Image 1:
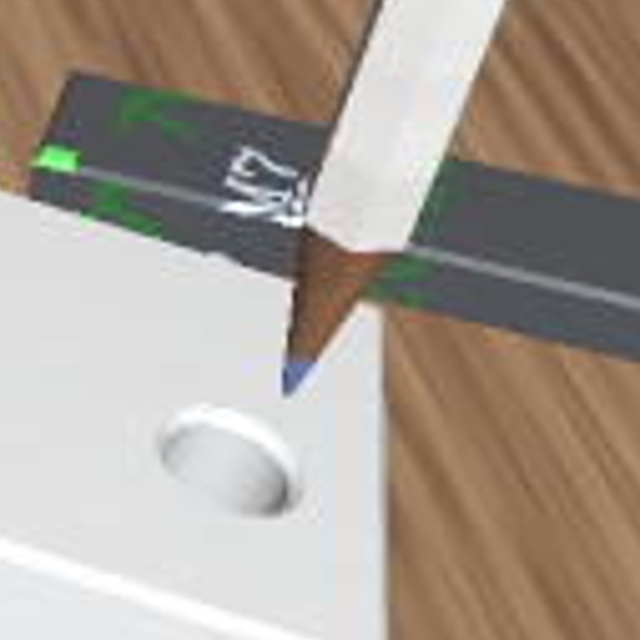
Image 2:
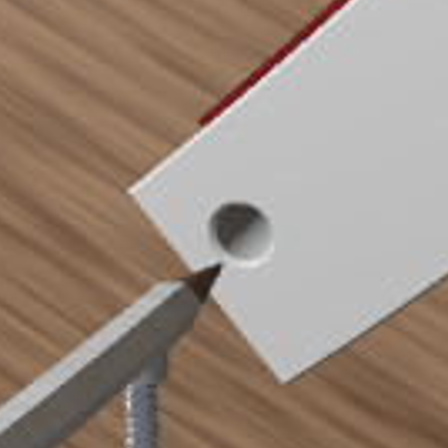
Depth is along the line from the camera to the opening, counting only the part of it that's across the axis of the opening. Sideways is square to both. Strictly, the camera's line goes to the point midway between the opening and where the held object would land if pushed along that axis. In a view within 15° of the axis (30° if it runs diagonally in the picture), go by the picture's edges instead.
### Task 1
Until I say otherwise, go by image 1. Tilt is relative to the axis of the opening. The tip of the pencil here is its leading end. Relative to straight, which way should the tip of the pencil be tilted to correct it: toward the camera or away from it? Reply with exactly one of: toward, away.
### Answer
toward
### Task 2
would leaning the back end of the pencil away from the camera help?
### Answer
yes
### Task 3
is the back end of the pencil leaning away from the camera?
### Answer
no
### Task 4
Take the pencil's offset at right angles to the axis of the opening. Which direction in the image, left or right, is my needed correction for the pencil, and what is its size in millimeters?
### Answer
Left, 1.1 mm
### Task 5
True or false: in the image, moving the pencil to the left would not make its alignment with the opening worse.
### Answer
True
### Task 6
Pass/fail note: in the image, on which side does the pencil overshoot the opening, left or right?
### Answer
Right
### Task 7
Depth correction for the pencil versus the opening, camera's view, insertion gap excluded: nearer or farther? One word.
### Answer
nearer
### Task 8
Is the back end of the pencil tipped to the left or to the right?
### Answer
left
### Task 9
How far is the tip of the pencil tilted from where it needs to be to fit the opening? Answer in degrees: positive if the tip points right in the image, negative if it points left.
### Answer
+4°
